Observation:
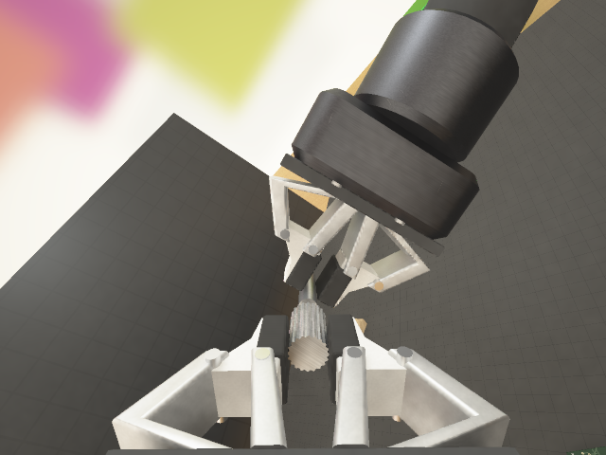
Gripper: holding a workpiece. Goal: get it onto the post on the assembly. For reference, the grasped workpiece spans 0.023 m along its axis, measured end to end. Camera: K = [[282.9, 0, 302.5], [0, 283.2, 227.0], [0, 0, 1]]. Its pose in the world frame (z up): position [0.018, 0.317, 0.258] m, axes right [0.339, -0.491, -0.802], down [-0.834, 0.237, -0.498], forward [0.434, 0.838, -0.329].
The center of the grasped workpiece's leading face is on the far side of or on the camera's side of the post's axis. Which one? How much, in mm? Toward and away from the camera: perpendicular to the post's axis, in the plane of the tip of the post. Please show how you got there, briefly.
Leading end at [308, 317], post at [307, 307]
Gap along the axis ≈ 10.2 mm
Pushed straight on, it lands at [307, 305]
Its miss has a component of 1.8 px towards the camera
Scale that way ≈ 1.93 px/mm
Offset = 1.8 / 1.93 = 0.9 mm
Answer: 0.9 mm to the camera's side
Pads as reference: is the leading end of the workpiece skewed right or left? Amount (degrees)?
0°
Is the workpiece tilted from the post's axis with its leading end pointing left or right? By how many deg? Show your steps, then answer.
Leading end at [308, 317]
20 mm back along its center line: [308, 348]
If it were straight, that would be at [308, 348]
The difference has a component of 0.4 px left
At about 2.77 px/mm, that's 0.4 / 2.77 = 0.1 mm
Its rear end leans asin(0.1 / 20) = 0° that way
Answer: 0°
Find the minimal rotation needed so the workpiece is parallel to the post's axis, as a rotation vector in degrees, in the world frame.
[0, 0, 0]
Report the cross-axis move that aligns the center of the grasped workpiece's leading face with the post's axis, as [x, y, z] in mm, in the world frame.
[-0.6, 0.4, -0.5]
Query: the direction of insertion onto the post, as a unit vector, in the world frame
[0.63, 0.75, -0.20]
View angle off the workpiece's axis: 32°
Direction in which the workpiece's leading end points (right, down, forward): [0.01, -0.25, 0.97]
